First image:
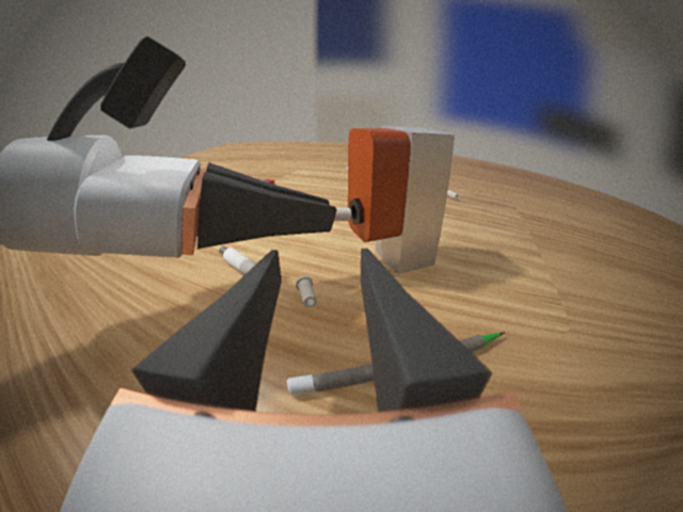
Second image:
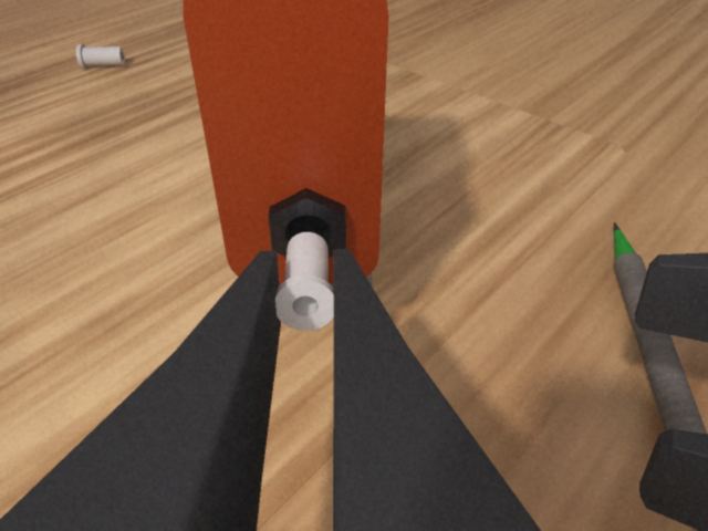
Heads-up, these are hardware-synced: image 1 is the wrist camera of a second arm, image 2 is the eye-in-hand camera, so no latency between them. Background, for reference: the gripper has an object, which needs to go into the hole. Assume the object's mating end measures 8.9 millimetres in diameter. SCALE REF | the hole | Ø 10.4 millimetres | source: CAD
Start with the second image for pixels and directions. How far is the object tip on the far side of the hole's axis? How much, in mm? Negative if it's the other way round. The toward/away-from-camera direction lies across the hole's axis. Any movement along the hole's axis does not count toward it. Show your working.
The second image: leading end at [307, 249], hole at [308, 233]
The first image: leading end at [348, 214], hole at [353, 212]
Let g be the gap along the axis, d the offset away from the second image's camera, and s the offset to the right in the second image
s ≈ 0.0 mm
In the second image it looks 3.5 mm out along the axis: 0.63 g + 0.78 d = 3.5
In the first image it looks 4.1 mm out along the axis: 0.92 g + 0.18 d - 0.34 s = 4.1
Solving: g = 4.3 mm, d = 1.1 mm
Answer: 1.1
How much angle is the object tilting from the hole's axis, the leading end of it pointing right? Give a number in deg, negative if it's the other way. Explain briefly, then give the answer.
Leading end at [307, 249]
20 mm back along its center line: [305, 303]
If it were straight, that would be at [305, 315]
The difference has a component of 0.1 px right
At about 5.15 px/mm, that's 0.1 / 5.15 = 0.0 mm
Its back end leans asin(0.0 / 20) = 0° that way
Answer: 0
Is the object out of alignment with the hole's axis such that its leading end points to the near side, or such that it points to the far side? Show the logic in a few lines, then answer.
If it were straight, the object would be seen about 40° from end-on
It's seen about 32° from end-on
Its back end leans 40 - 32 = 8° to the near side, so its leading end points to the far side
Answer: far side
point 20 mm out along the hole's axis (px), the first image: [325, 216]
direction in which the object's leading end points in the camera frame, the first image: [0.91, -0.06, 0.40]
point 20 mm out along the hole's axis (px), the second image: [305, 296]
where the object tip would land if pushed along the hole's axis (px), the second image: [308, 237]
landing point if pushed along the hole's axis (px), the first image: [353, 213]
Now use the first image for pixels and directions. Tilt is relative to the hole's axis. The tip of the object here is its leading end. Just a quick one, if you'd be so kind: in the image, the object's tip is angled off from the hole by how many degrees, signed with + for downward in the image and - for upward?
+8°
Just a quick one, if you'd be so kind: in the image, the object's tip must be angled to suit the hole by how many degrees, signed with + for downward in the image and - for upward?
-8°
